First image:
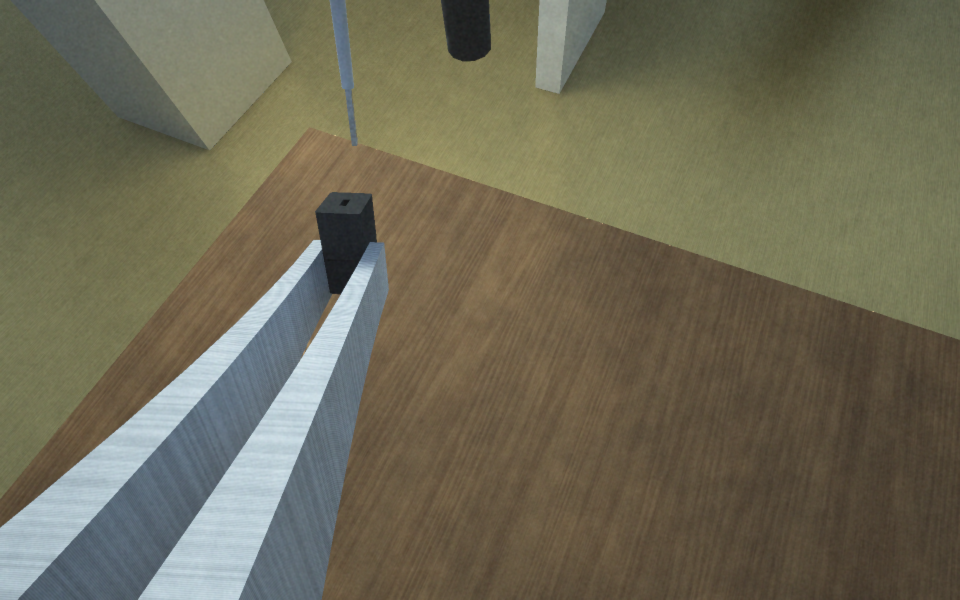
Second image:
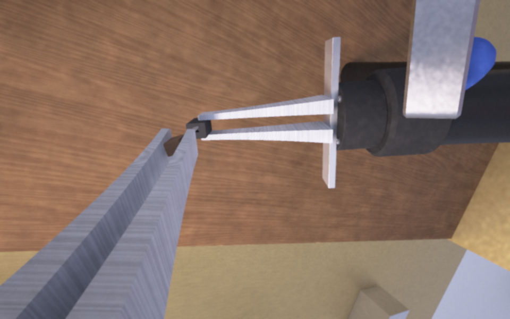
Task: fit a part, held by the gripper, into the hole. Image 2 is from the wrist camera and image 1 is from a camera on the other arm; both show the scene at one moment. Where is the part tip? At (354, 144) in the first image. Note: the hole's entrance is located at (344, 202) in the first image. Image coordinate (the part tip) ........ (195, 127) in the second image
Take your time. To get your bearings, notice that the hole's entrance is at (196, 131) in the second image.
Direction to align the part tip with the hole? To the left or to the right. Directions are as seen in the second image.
left

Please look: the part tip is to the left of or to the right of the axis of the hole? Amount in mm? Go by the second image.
right, 4.4 mm

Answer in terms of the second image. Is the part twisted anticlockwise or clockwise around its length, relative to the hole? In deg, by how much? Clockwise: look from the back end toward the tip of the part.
Unclear from this view: probably between 16.0 degrees clockwise and 19.0 degrees anticlockwise. I'd look again from closer, or from another side.

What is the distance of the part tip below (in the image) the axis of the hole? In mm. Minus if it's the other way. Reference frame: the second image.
-6.8

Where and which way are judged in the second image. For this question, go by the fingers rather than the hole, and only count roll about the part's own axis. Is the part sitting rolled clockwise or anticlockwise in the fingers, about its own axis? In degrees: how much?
Can't tell exactly from this view: somewhere between 5.0 degrees anticlockwise and 40.0 degrees anticlockwise. A closer look or another angle would help.
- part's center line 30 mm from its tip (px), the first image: (338, 8)
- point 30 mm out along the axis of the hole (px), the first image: (328, 90)
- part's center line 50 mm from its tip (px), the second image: (174, 147)
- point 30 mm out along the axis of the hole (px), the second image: (186, 140)
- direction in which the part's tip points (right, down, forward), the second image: [0.01, -0.33, 0.94]
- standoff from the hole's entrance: 18.3 mm
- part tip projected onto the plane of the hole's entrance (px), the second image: (201, 122)
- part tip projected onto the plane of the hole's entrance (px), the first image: (362, 210)
